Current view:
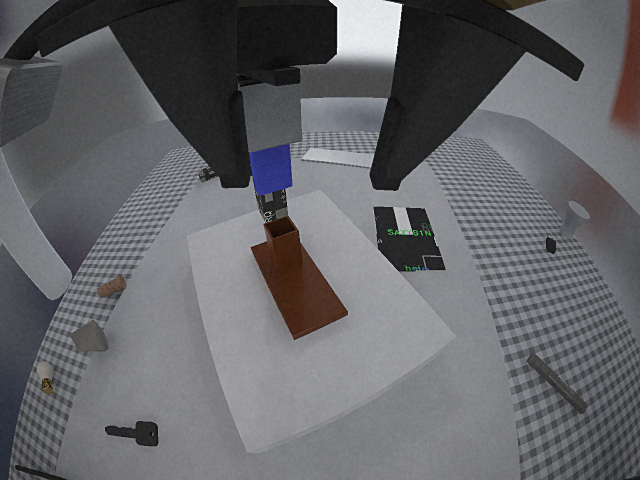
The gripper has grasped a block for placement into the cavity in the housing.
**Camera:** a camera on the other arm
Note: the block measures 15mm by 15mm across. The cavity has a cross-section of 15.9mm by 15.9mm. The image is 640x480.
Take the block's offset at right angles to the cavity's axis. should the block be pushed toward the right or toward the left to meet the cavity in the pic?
toward the right
